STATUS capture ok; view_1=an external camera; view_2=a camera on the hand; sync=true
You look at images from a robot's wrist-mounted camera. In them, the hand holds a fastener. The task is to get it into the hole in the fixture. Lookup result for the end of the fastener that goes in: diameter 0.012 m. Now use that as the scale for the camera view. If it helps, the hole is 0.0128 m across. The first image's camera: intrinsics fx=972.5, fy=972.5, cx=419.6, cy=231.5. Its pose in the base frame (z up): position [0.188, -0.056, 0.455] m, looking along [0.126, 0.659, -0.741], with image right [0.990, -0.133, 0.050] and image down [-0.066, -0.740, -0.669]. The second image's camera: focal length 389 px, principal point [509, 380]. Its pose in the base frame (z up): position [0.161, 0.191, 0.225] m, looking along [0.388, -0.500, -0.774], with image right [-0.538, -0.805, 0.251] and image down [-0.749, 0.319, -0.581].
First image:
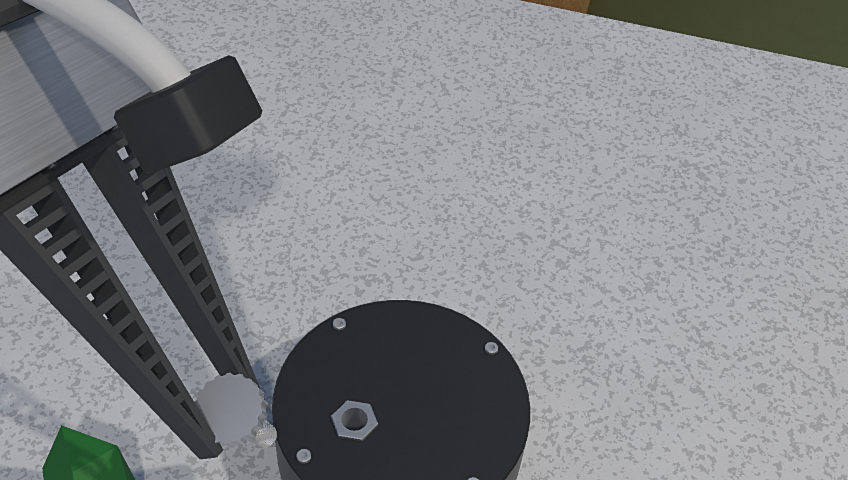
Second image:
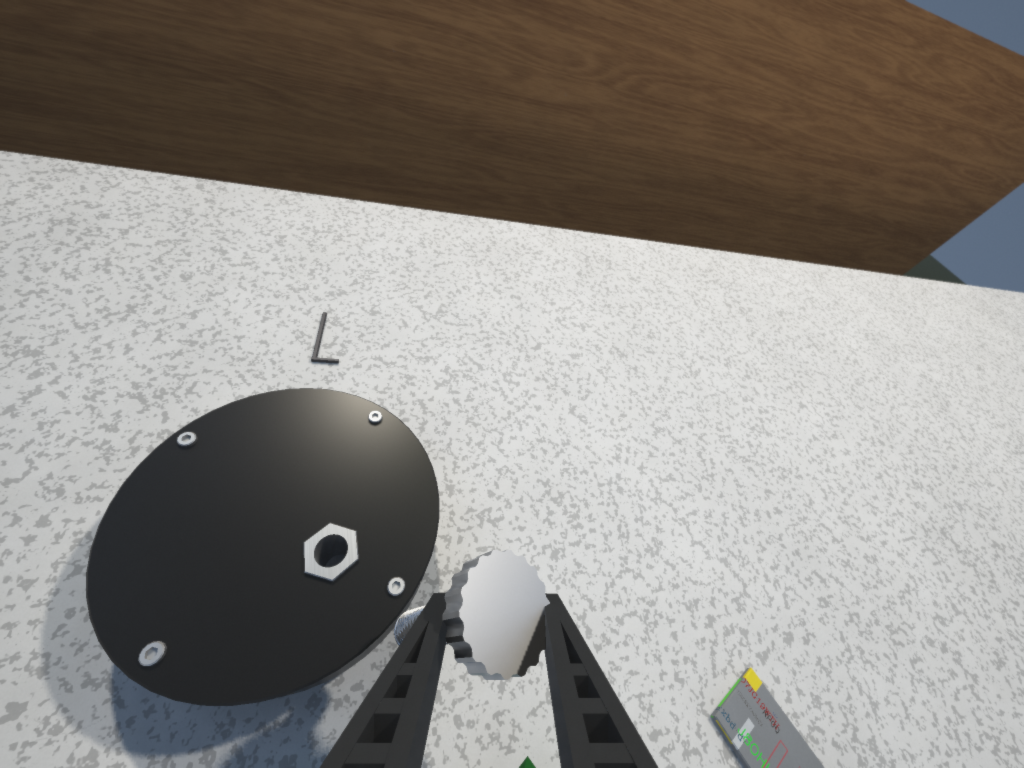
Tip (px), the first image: [264, 435]
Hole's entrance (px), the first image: [354, 419]
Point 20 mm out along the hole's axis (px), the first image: [354, 396]
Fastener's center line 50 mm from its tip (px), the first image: [234, 412]
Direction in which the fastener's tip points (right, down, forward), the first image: [0.10, 0.38, 0.92]
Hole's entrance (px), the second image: [331, 550]
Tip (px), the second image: [409, 629]
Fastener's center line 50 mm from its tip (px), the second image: [486, 613]
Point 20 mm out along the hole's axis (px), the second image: [325, 537]
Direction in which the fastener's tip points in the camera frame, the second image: [-0.59, 0.50, 0.64]
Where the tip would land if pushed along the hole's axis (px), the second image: [407, 632]
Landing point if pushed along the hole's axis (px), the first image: [266, 452]
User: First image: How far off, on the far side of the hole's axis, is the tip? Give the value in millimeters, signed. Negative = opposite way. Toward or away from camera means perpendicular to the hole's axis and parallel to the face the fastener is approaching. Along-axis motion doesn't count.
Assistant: -13.7
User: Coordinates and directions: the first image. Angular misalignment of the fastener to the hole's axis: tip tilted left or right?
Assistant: Right
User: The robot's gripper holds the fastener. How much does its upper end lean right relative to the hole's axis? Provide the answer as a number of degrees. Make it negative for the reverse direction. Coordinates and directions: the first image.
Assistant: -11
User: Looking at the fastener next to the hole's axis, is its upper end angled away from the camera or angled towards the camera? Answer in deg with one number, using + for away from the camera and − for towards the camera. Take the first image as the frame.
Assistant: -19
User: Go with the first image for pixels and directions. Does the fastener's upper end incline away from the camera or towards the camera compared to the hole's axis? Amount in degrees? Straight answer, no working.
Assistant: Towards, 19°
